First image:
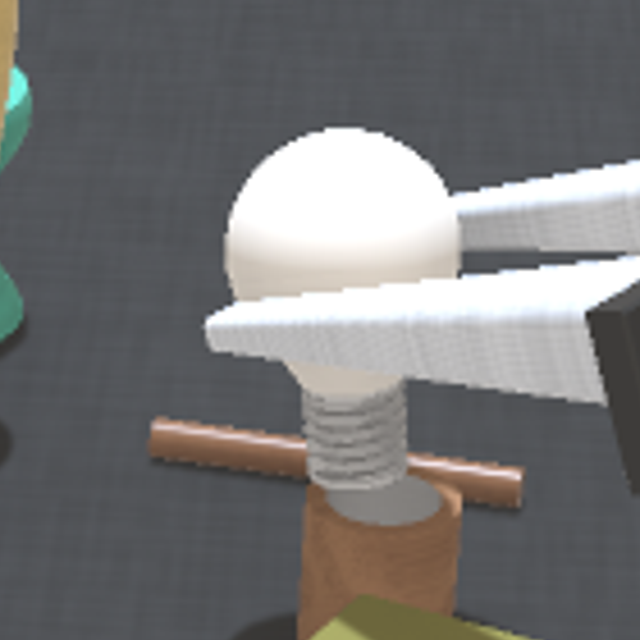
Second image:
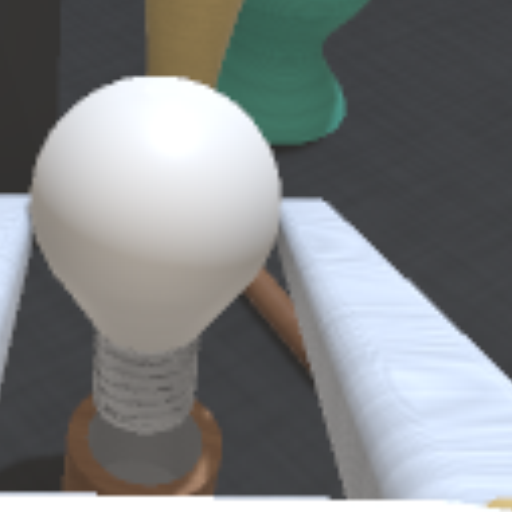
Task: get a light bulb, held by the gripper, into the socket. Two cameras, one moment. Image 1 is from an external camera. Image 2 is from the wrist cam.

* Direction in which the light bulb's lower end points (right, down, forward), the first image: [0.12, 0.86, 0.50]
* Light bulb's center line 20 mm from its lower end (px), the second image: [150, 280]
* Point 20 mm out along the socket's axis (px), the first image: [393, 362]
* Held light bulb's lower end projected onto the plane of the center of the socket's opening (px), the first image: [357, 489]
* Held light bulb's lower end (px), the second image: [143, 400]
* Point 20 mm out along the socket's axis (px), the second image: [161, 332]
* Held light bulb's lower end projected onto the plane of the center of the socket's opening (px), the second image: [141, 414]
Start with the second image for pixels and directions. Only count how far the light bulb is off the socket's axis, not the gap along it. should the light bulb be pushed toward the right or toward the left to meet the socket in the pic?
toward the right
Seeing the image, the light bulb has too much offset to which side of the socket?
The left
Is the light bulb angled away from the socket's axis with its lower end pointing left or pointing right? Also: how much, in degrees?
3.7° right
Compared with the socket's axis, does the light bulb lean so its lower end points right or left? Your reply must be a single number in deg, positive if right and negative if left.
+3.7
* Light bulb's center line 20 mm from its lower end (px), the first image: [348, 332]
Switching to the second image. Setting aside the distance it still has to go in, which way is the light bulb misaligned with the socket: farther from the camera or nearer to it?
Farther
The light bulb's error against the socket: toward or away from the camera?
Away
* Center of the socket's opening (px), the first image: [384, 498]
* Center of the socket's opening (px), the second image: [145, 438]
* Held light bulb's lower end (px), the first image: [358, 470]
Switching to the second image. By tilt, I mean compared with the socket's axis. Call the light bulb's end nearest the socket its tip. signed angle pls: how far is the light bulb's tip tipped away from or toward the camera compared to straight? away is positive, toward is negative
-6.6°
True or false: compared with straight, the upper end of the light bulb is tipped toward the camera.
False
